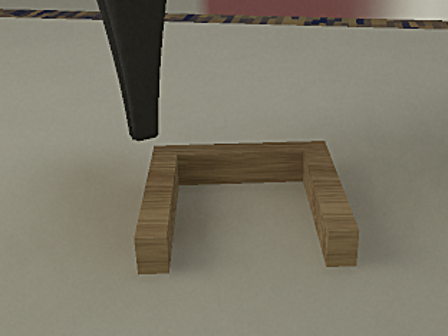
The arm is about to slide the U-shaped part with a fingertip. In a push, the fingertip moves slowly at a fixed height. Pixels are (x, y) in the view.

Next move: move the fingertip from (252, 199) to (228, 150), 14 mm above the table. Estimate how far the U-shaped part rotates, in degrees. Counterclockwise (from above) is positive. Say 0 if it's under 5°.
0
